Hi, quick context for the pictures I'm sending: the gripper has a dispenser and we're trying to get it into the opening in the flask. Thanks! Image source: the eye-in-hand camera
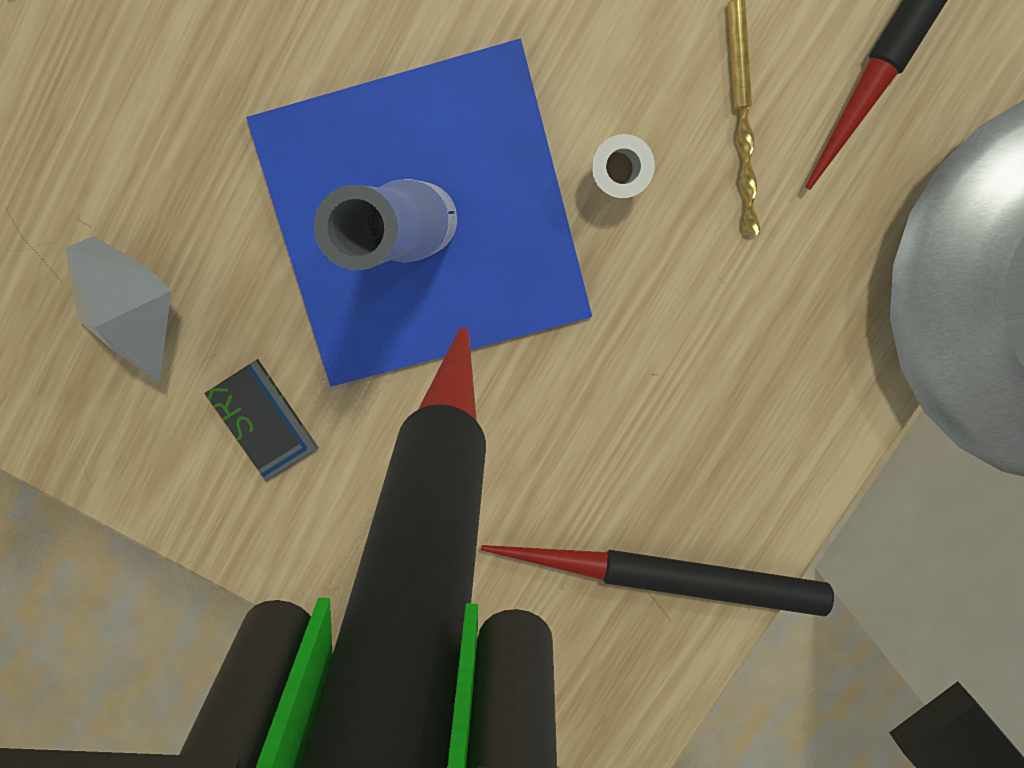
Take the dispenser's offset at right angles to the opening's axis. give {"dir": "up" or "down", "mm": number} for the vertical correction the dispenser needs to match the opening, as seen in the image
{"dir": "up", "mm": 17.5}

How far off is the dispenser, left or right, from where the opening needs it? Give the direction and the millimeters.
22.7 mm right

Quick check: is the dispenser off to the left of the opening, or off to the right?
It's off to the right.

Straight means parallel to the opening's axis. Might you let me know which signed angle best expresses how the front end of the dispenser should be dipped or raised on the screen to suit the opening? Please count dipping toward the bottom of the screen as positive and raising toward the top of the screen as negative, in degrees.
+12°

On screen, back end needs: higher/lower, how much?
Higher, 12°
